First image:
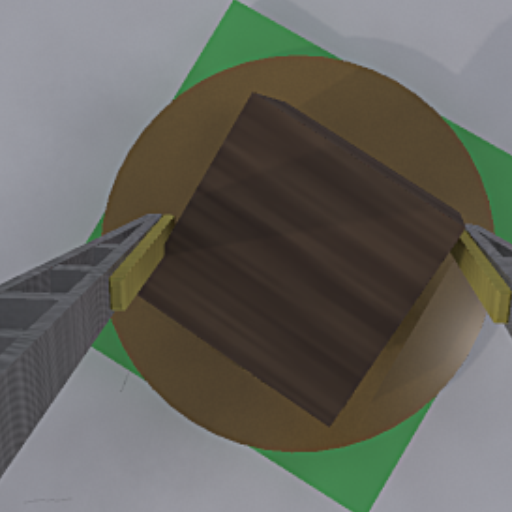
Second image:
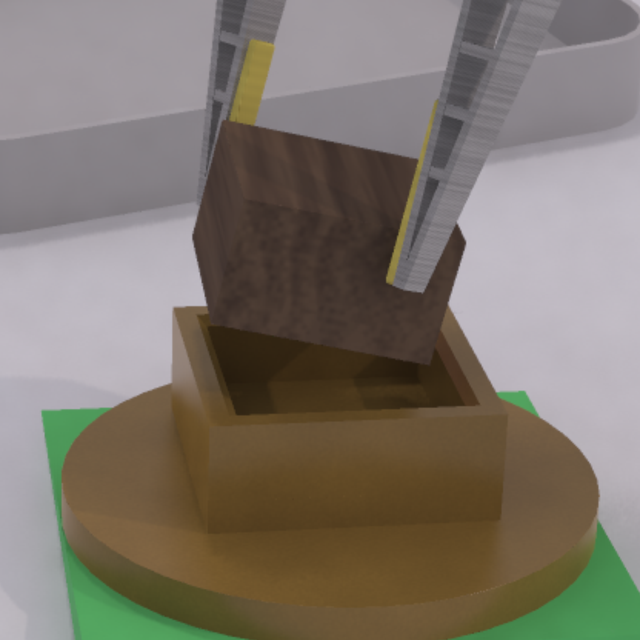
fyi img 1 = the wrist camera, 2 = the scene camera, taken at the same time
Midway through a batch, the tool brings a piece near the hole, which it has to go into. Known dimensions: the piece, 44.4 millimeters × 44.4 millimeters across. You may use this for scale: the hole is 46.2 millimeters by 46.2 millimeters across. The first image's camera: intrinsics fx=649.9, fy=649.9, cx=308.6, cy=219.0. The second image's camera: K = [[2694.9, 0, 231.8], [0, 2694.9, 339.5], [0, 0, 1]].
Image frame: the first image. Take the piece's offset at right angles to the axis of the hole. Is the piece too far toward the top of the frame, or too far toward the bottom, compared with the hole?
Too far toward the top
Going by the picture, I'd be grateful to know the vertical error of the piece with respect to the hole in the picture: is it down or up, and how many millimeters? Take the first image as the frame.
Up, 5.0 mm
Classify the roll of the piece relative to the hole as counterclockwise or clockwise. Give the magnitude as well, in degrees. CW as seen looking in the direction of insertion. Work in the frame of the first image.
2° clockwise
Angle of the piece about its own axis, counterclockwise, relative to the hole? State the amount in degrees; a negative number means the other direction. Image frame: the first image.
-2
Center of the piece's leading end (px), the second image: [307, 299]
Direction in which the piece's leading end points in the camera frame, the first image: [0.19, -0.11, 0.98]
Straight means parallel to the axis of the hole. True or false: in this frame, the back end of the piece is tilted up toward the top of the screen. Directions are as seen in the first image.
False
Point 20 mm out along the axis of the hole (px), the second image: [337, 268]
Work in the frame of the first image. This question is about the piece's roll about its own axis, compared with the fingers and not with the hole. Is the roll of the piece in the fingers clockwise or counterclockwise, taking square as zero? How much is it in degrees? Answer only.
30° clockwise
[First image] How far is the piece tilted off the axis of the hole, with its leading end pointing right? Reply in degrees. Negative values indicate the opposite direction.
7
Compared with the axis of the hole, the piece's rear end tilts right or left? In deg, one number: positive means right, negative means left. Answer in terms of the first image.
-7
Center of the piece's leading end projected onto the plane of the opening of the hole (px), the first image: [319, 243]
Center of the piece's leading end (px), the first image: [317, 241]
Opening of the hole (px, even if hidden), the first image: [307, 264]
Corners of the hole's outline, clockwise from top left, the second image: [206, 317], [421, 310], [468, 401], [238, 411]
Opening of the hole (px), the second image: [333, 358]
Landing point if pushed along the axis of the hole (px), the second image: [305, 359]
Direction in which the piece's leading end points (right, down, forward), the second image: [-0.24, 0.89, 0.38]
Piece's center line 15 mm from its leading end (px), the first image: [304, 252]
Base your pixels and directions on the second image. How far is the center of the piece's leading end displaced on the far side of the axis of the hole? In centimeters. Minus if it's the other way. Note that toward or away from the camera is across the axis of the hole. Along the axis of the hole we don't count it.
-0.10
